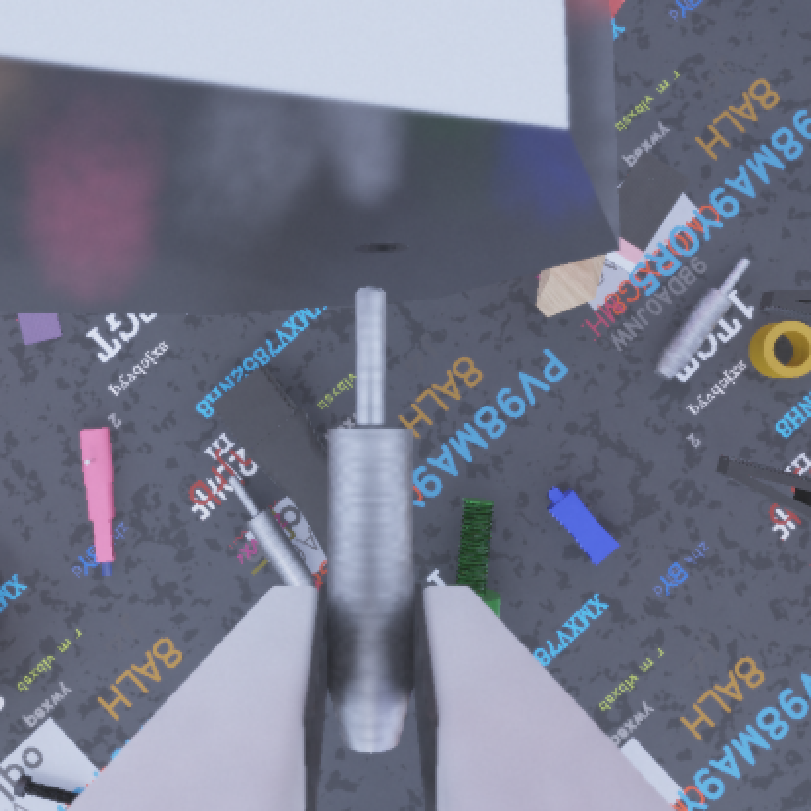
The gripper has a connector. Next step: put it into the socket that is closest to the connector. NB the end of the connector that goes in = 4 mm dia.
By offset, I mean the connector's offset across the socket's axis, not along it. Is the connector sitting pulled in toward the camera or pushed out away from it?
Pulled in toward the camera, 3.2 mm.
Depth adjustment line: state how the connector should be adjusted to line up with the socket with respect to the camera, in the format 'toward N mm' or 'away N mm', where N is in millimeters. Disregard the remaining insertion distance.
away 3.2 mm
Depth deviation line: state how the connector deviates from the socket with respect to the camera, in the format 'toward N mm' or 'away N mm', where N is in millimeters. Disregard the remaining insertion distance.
toward 3.2 mm
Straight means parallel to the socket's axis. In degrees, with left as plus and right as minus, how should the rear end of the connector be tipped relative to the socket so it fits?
-2°
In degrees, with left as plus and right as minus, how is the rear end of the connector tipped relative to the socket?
+2°
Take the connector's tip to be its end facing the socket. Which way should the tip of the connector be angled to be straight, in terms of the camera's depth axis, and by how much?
Toward the camera, 3°
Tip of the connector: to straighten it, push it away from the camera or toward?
Toward
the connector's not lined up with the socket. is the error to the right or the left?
to the left
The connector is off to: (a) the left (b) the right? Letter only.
a
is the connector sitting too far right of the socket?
no
